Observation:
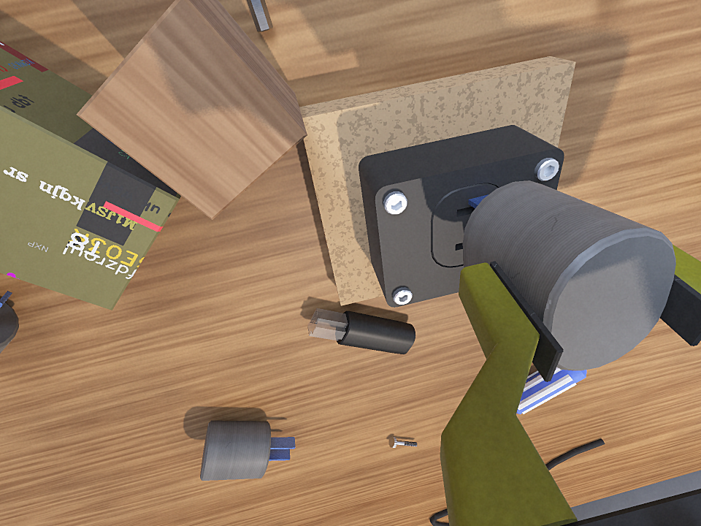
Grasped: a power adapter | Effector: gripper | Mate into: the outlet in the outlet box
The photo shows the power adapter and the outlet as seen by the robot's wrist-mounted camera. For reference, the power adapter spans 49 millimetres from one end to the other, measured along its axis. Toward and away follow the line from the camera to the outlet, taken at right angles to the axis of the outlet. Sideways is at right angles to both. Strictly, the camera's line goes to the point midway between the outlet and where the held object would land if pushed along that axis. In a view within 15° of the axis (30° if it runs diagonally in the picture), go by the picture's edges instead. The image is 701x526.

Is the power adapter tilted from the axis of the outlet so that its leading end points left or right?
Left
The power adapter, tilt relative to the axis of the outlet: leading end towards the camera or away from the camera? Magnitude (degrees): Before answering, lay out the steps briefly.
If it were straight, the power adapter would be seen about 42° from end-on
It's seen about 37° from end-on
Its rear end leans 42 - 37 = 5° towards the camera, so its leading end points away from the camera
=> Away, 5 degrees
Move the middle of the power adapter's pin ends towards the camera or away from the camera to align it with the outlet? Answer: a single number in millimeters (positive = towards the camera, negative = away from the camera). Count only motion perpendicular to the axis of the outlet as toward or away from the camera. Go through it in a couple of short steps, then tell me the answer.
Leading end at (477, 218), outlet at (467, 228)
Gap along the axis ≈ 1.3 mm
Pushed straight in, it lands at (475, 216)
Its miss has a component of 3.7 px towards the camera
Scale that way ≈ 2.44 px/mm
Offset = 3.7 / 2.44 = 1.5 mm
=> -1.5
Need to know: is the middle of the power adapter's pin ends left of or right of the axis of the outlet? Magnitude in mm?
Right, 4.2 mm
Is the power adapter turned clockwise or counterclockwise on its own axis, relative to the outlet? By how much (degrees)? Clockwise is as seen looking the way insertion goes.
0 degrees
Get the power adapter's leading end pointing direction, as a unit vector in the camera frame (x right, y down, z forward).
[-0.21, -0.45, 0.87]
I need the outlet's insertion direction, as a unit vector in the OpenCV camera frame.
[-0.18, -0.59, 0.79]
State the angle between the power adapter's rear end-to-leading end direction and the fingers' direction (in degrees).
12 degrees
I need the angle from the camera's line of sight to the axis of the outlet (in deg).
42 degrees
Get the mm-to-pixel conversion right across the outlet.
3.4
